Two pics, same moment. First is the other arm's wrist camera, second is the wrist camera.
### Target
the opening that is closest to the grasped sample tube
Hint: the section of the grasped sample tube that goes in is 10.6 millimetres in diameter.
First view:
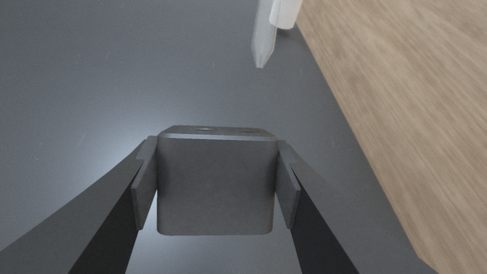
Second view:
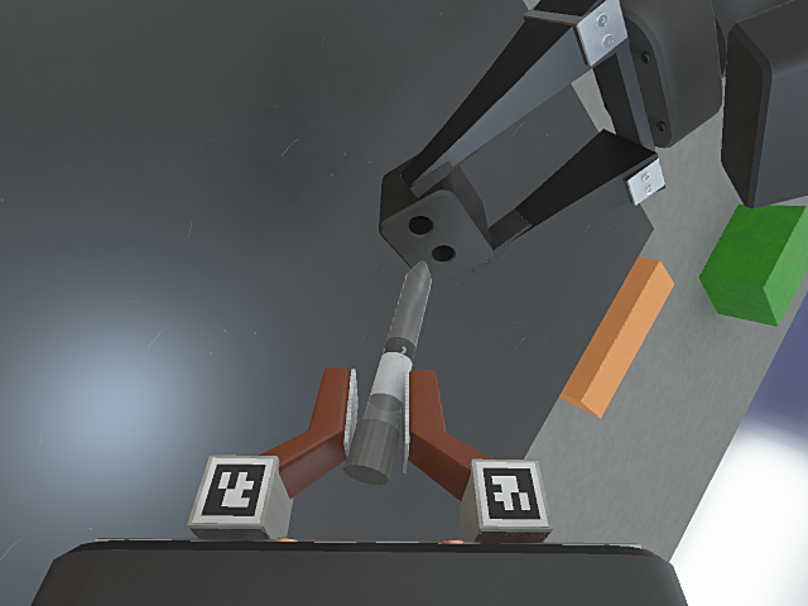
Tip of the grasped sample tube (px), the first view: (259, 68)
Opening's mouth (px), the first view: (247, 131)
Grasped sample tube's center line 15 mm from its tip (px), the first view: (264, 37)
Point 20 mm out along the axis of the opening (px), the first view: (249, 89)
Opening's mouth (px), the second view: (420, 226)
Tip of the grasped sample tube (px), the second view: (423, 263)
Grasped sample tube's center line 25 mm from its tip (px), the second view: (411, 306)
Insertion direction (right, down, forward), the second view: [0.00, -0.75, 0.67]
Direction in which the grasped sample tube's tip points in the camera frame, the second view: [0.21, -0.72, 0.66]
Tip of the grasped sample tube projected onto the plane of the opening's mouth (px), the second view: (421, 219)
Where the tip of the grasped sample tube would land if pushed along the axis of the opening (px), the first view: (255, 131)
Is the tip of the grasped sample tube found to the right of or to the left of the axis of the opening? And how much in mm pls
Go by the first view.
Right, 4 mm
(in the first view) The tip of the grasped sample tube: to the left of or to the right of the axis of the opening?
Right
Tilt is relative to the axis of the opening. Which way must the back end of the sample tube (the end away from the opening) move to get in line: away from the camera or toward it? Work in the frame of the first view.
Toward it
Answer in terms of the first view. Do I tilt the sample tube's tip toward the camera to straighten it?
No.
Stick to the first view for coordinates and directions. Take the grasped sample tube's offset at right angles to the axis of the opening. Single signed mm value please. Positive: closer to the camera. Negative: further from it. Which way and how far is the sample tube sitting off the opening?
2
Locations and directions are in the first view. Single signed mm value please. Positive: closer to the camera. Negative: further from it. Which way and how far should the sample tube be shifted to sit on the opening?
-2
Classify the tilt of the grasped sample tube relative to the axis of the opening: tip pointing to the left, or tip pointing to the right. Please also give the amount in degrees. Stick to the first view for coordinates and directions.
Left, 6 degrees
